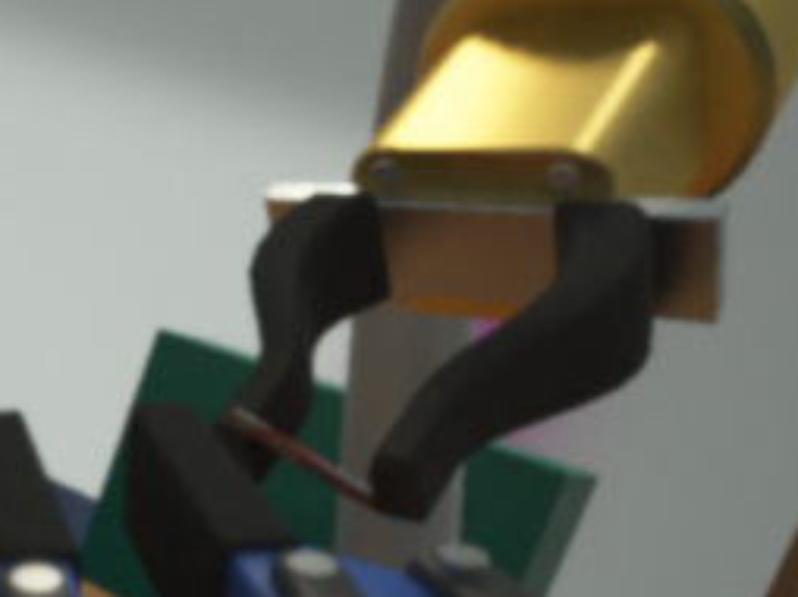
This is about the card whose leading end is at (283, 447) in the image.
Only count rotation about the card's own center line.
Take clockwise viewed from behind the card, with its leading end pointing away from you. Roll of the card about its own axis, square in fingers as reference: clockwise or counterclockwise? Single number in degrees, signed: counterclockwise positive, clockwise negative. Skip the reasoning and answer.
+20
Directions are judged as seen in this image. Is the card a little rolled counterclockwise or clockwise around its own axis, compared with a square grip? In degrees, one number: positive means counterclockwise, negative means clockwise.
-20
